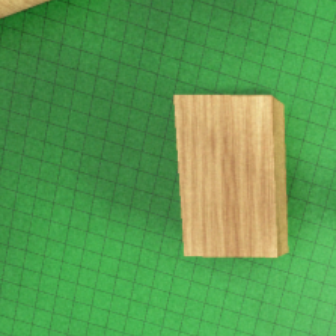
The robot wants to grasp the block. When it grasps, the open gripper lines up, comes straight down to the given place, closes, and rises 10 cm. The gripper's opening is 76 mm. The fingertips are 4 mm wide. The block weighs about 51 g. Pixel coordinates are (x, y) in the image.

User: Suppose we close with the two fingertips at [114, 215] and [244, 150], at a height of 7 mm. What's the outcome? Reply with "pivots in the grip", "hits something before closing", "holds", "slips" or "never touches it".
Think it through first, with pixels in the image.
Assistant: Way in: a finger hits the block at [232, 143].
Answer: hits something before closing
